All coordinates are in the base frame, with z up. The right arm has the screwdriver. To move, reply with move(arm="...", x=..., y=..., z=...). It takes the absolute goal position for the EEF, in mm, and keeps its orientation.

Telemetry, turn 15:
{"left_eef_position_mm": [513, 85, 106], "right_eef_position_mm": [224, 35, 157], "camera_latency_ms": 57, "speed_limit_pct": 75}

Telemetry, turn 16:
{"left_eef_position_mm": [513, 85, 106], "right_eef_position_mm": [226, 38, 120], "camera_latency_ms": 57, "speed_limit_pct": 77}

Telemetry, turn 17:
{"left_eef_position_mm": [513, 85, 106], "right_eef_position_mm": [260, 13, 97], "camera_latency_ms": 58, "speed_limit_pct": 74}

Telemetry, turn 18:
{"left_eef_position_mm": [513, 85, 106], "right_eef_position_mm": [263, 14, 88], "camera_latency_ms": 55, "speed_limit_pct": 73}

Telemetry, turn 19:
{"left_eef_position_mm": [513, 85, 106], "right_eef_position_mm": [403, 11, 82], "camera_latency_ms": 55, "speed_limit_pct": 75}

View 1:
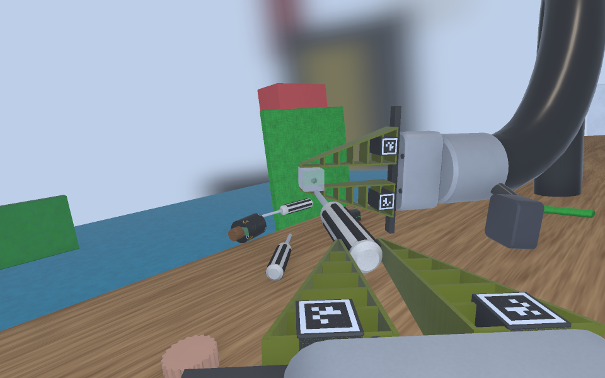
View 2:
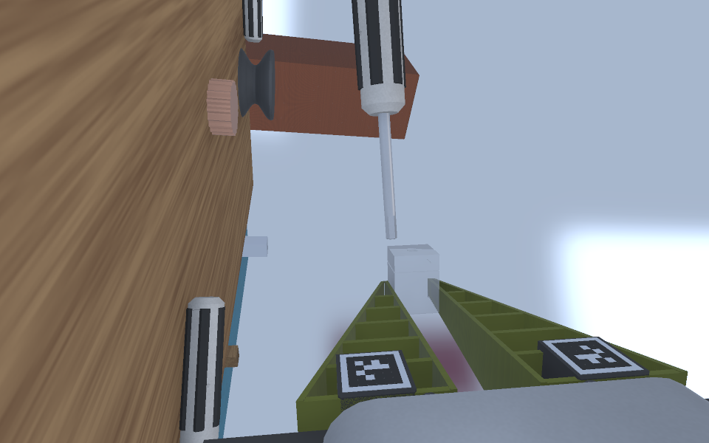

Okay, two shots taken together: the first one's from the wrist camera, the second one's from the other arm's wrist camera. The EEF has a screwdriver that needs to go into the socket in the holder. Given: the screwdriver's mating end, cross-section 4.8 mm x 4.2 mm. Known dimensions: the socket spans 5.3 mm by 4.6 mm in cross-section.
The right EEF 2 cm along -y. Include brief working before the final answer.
Now at [403, 11, 82]
Move by [0, -20, 0]
x: 403 + 0 = 403
y: 11 - 20 = -9
z: 82 + 0 = 82
So: move(arm="right", x=403, y=-9, z=82)
